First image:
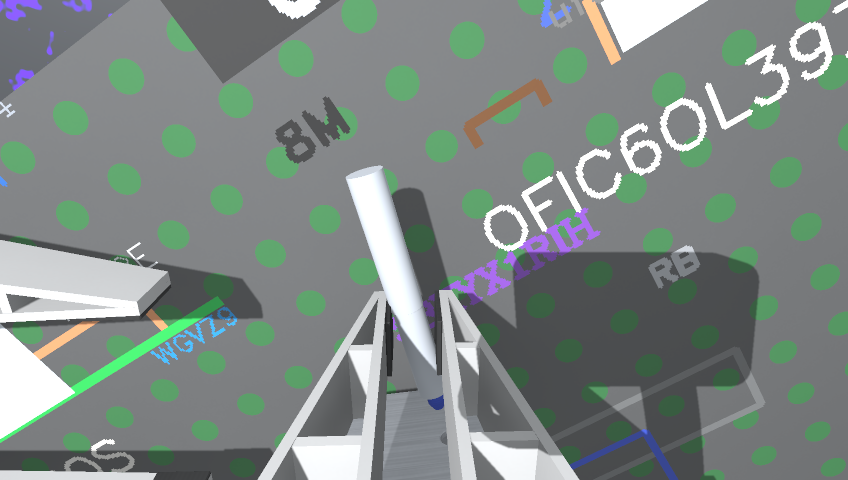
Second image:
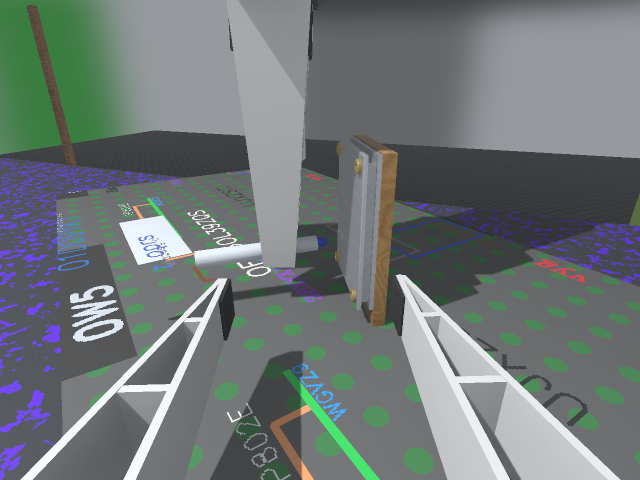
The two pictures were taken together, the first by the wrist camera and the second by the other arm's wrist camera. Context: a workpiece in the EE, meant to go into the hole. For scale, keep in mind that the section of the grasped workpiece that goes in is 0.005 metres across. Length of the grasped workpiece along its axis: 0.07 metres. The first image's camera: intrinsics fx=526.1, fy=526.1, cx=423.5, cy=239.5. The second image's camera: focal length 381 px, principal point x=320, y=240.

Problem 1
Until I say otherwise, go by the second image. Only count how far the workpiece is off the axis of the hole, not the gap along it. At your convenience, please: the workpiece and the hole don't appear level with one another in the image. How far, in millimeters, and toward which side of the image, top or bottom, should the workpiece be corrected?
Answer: Toward the top, 2.9 mm
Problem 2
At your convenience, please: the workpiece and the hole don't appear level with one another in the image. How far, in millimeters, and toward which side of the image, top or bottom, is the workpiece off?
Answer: Toward the bottom, 2.9 mm
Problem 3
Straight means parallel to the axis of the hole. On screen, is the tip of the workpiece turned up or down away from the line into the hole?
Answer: up
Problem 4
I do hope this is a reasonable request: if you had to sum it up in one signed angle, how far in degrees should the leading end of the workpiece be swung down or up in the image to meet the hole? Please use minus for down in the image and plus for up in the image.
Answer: -5°
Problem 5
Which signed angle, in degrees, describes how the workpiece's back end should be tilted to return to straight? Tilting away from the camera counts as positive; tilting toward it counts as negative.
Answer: +7°
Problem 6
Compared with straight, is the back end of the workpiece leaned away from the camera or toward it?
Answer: Toward the camera
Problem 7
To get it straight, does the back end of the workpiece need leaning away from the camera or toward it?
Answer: Away from the camera
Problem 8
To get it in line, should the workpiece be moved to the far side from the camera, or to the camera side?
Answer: To the far side from the camera, 1.1 mm.
